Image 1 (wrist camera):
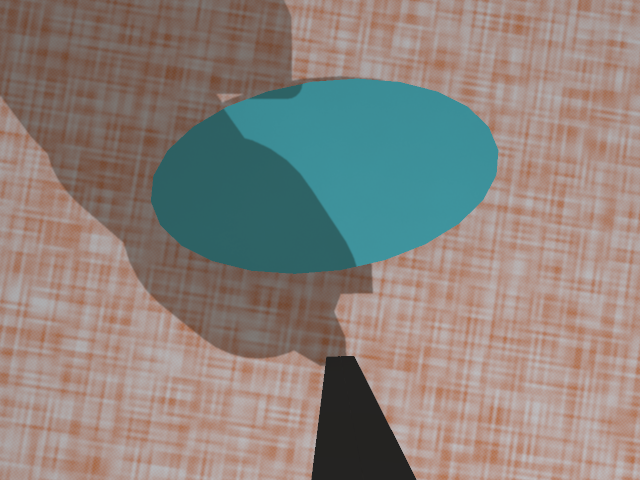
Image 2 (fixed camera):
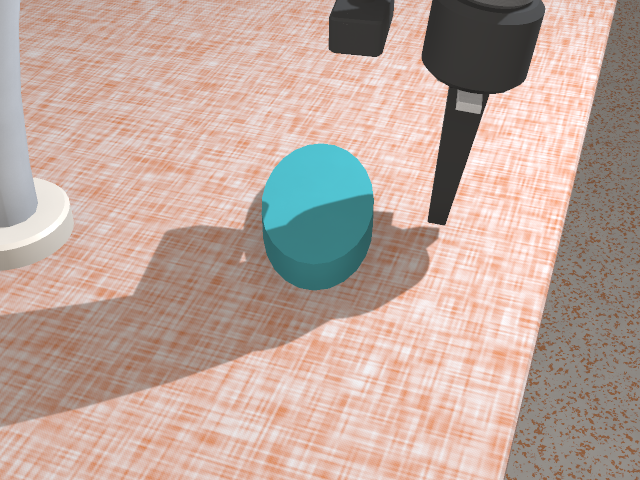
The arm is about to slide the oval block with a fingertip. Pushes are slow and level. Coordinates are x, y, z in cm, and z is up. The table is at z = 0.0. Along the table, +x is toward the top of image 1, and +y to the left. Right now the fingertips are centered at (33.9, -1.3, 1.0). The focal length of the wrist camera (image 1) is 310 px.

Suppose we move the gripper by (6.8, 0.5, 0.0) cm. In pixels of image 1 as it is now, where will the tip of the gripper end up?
(328, 220)

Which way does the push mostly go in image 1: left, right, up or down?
up

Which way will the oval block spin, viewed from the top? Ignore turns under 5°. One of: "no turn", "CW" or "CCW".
no turn

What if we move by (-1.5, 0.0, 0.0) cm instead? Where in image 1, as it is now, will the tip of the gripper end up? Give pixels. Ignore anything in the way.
(340, 400)

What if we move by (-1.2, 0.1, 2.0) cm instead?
(341, 416)

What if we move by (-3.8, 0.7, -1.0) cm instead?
(323, 438)

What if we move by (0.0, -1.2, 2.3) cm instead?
(376, 391)

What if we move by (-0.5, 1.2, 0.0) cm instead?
(314, 378)

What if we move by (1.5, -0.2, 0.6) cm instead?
(346, 339)
